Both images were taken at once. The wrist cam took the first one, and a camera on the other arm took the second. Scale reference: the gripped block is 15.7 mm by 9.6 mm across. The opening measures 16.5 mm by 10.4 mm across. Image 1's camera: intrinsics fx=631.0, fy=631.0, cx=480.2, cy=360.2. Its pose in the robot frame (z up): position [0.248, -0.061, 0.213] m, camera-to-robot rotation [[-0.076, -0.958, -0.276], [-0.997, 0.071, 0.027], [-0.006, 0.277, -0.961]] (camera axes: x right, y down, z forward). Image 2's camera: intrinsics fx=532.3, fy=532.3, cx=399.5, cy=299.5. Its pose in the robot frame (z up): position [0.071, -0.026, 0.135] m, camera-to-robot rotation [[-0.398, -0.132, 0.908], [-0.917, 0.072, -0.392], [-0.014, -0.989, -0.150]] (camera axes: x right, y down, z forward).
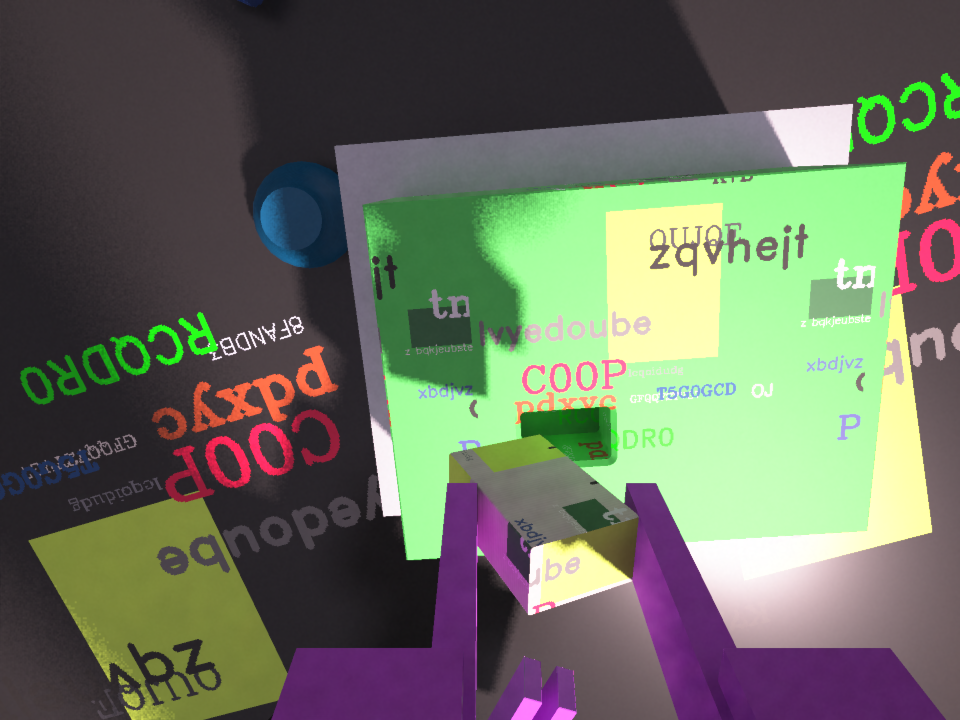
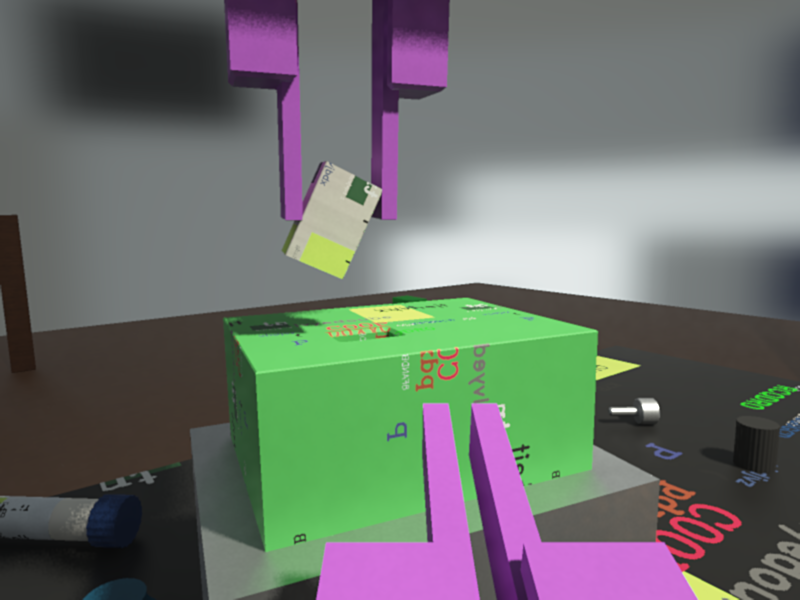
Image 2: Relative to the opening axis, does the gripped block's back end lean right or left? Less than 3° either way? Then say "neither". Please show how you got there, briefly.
Tip at [311, 264]
20 mm back along its center line: [343, 192]
If it were straight, that would be at [308, 184]
The difference has a component of 34.7 px right
At about 4.01 px/mm, that's 34.7 / 4.01 = 8.7 mm
Its back end leans asin(8.7 / 20) = 26° that way, so its tip points left
Final answer: Right
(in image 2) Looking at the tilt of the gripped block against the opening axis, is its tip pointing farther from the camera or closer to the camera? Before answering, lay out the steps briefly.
If it were straight, the gripped block would be seen about 85° from end-on
It's seen about 86° from end-on
Its back end leans 86 - 85 = 1° farther from the camera, so its tip points closer to the camera
Final answer: Closer
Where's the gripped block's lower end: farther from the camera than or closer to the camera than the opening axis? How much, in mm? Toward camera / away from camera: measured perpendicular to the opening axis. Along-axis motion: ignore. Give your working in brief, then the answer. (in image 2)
Image 2: tip at [311, 264], opening at [366, 334]
Image 1: tip at [496, 471], opening at [566, 437]
Let g be the gap along the axis, d the offset away from image 2's camera, and s the offset to the right in image 2
s ≈ -13.5 mm
In image 2 it looks 18.1 mm out along the axis: 0.98 g + 0.21 d + 0.01 s = 18.1
In image 1 it looks 1.8 mm out along the axis: 0.41 g - 0.78 d + 0.47 s = 1.8
Solving: g = 18.7 mm, d = -0.6 mm
Final answer: 0.6 mm closer
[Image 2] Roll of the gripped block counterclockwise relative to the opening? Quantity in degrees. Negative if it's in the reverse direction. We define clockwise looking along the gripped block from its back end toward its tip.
-4
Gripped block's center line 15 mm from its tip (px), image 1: [545, 523]
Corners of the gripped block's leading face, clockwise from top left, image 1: [448, 453], [541, 434], [538, 487], [448, 509]
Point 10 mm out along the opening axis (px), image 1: [574, 461]
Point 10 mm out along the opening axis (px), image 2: [365, 296]
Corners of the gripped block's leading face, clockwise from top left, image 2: [281, 250], [335, 273], [343, 279], [285, 254]
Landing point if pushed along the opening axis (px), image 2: [314, 336]
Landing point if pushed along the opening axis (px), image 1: [494, 425]
